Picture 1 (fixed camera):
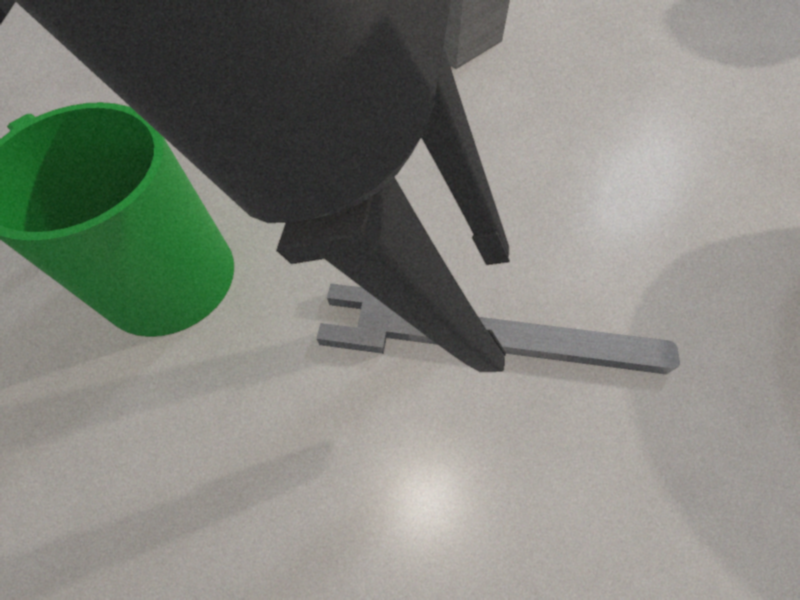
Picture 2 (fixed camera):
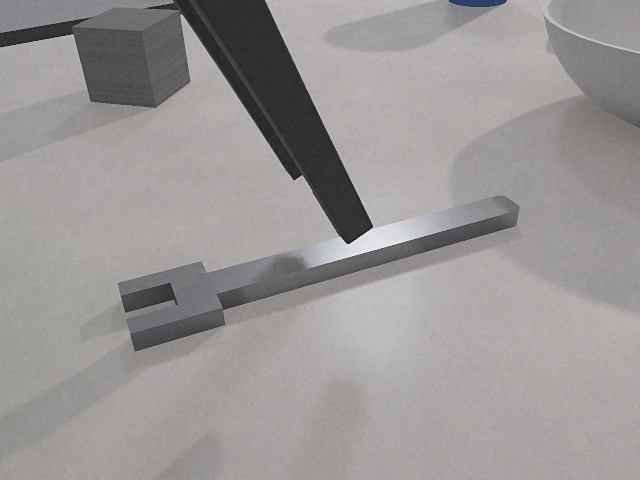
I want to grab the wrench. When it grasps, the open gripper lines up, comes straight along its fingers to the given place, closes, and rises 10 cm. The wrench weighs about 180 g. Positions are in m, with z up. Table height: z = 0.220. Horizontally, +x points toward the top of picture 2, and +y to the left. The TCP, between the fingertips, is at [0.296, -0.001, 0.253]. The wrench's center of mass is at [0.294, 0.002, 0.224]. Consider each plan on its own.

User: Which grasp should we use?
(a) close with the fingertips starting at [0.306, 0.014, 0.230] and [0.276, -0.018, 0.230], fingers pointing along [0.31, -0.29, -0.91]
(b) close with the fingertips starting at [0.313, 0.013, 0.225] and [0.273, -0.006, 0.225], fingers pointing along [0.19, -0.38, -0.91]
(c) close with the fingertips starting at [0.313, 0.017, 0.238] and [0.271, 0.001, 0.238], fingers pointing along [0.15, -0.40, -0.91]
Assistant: (b)

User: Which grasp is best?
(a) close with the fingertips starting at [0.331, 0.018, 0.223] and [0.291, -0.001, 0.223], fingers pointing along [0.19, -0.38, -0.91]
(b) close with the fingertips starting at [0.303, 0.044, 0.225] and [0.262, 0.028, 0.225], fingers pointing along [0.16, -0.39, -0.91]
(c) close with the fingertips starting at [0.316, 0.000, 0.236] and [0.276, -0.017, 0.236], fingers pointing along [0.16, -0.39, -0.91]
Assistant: (b)

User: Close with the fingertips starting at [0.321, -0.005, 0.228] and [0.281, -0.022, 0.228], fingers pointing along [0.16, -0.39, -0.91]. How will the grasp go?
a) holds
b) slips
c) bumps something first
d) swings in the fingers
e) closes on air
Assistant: a

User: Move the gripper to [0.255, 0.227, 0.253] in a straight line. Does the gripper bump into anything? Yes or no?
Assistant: Yes

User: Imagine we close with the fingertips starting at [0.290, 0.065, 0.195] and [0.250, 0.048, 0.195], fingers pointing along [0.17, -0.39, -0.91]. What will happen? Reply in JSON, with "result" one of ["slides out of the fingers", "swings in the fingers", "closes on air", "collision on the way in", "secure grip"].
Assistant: {"result": "collision on the way in"}
